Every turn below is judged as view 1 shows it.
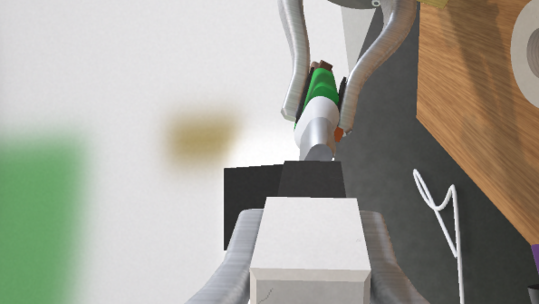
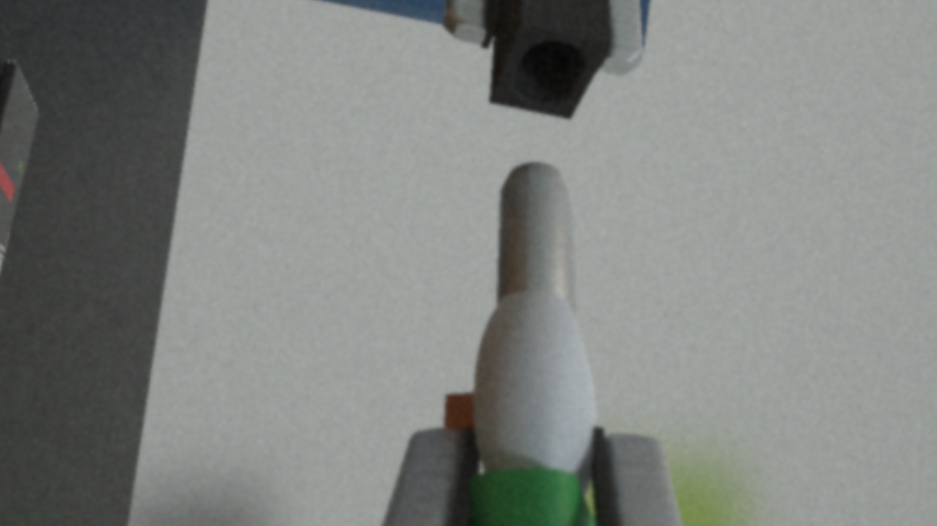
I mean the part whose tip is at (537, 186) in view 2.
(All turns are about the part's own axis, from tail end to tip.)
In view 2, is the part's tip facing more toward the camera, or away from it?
Away

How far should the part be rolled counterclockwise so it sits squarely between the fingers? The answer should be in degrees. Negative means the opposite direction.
+10
